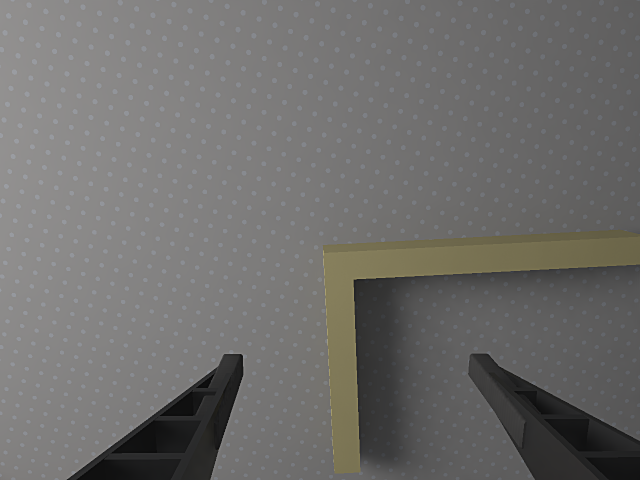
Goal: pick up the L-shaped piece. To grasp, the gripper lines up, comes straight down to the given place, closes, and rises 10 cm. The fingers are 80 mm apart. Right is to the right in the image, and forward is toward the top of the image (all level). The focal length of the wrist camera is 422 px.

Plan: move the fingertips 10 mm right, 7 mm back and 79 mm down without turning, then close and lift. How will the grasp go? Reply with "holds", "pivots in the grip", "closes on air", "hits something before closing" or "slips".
holds

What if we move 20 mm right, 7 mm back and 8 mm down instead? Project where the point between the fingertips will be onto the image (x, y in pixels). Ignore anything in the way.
(406, 371)

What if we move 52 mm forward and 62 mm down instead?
(345, 199)

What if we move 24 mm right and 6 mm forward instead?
(424, 349)

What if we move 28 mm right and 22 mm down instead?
(420, 337)

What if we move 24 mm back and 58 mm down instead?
(344, 353)

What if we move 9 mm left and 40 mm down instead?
(327, 321)
